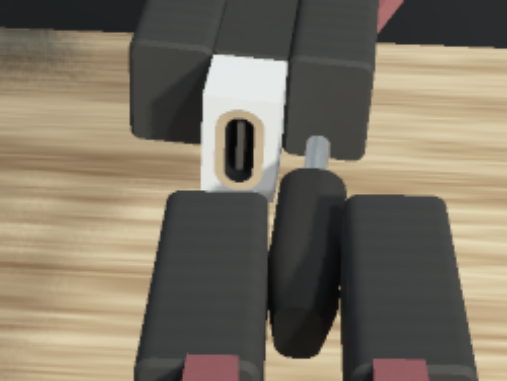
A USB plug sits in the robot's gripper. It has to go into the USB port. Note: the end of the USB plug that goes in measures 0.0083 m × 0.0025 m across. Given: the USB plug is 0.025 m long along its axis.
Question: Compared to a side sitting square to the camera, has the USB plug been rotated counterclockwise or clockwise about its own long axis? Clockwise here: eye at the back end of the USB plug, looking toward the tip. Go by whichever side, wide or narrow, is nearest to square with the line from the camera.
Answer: Counterclockwise
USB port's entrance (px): (239, 150)
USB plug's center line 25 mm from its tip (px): (297, 329)
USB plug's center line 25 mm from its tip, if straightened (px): (297, 329)
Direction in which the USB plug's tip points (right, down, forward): [0.11, -0.56, 0.82]
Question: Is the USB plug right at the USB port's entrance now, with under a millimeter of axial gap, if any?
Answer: Yes
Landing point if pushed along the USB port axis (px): (317, 162)
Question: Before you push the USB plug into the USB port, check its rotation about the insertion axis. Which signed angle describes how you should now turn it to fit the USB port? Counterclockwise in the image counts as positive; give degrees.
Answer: -3°
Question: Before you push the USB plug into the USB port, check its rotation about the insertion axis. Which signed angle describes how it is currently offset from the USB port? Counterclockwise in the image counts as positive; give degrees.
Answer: +3°
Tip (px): (317, 163)
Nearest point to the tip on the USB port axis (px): (239, 151)
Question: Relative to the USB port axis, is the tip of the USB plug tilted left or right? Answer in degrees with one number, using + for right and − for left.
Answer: 0
